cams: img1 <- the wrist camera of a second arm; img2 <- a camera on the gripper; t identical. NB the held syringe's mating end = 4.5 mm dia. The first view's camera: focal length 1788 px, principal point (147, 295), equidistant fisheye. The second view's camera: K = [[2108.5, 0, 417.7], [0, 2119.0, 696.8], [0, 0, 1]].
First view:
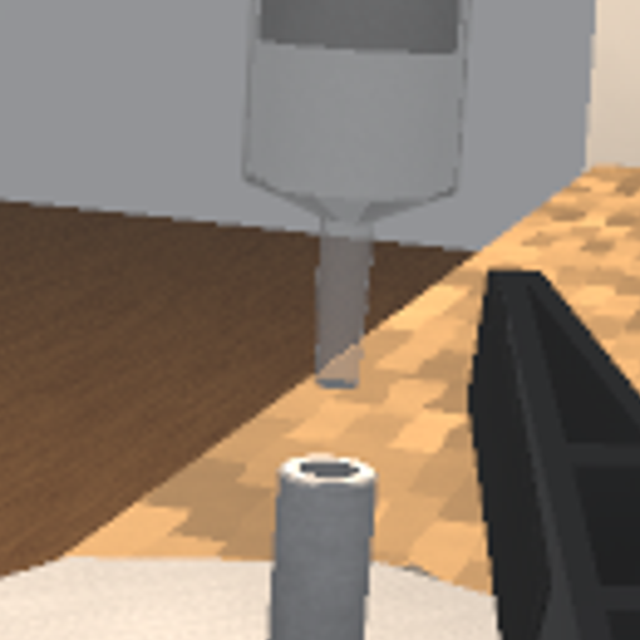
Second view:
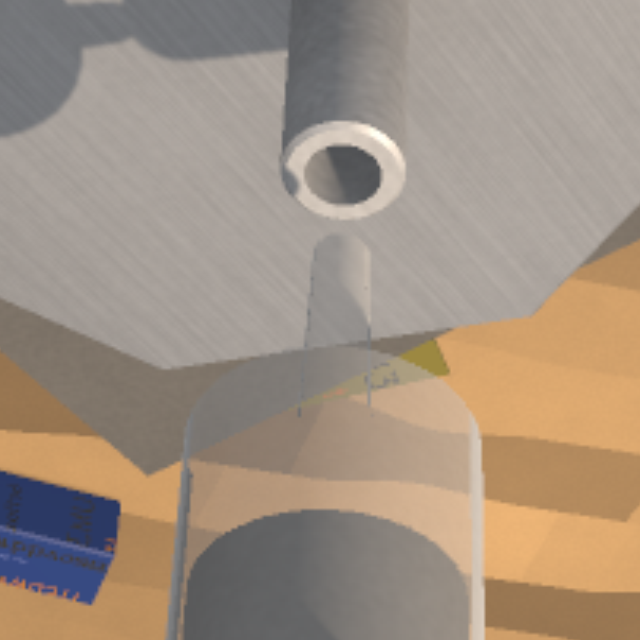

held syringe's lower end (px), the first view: (336, 384)
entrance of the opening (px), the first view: (328, 469)
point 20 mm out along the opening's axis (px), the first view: (344, 237)
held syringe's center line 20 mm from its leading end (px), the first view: (352, 148)
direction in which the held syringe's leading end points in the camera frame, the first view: [-0.04, 0.98, 0.20]
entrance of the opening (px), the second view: (343, 175)
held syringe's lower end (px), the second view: (341, 254)
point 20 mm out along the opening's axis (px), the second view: (334, 394)
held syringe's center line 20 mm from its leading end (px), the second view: (331, 487)
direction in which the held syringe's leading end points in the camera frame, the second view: [0.01, -0.82, 0.58]
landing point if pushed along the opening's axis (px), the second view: (344, 177)
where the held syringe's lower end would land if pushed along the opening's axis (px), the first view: (330, 469)
